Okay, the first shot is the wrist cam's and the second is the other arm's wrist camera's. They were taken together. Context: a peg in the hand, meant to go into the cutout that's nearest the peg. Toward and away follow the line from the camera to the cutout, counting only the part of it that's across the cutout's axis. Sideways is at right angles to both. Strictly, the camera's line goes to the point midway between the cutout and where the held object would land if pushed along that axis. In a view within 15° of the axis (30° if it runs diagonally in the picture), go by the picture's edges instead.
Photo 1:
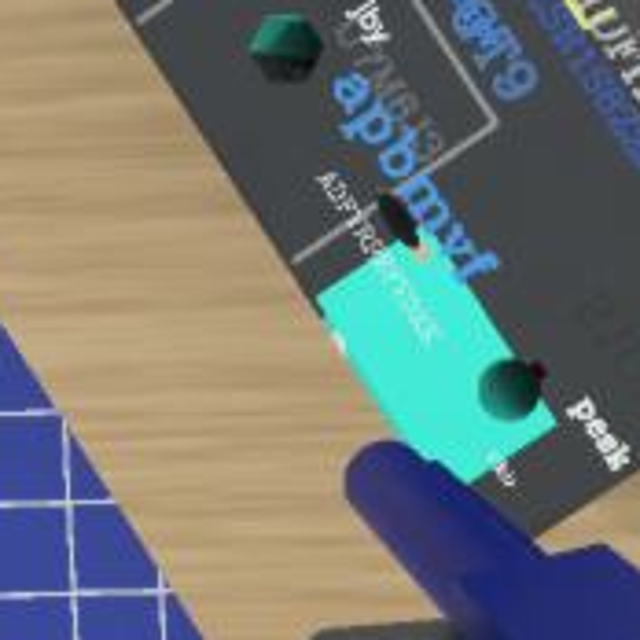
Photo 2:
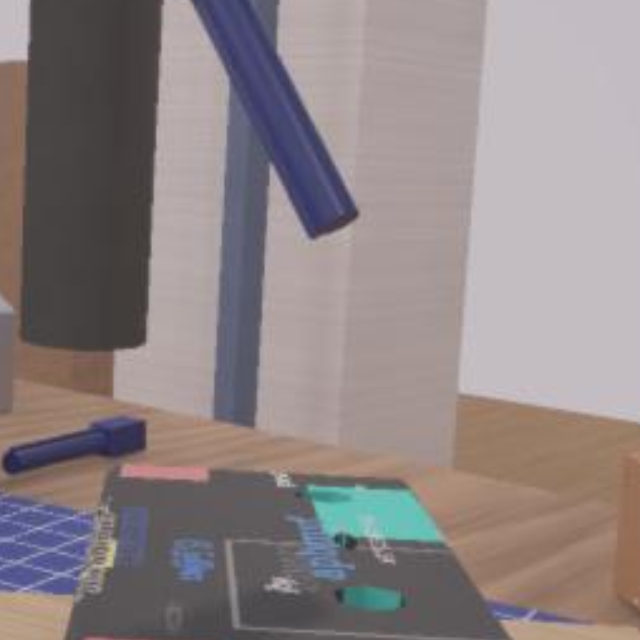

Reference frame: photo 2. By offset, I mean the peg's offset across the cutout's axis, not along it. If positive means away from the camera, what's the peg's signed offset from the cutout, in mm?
+2.5 mm

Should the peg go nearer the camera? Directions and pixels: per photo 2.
Yes

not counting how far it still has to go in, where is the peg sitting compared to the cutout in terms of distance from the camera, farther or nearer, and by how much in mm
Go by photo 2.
farther, 2.5 mm

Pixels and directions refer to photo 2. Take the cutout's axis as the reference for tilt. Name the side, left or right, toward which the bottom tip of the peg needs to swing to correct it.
left

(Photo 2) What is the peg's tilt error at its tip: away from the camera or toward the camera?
The tip is off by 20° toward the camera.

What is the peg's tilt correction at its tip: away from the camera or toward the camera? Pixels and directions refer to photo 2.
The tip needs 20° away from the camera.

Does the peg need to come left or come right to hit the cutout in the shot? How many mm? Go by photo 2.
Right, 1.1 mm

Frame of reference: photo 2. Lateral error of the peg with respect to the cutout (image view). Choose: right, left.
Left

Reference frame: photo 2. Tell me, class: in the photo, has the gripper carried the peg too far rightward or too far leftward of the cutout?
It has carried it too far leftward.
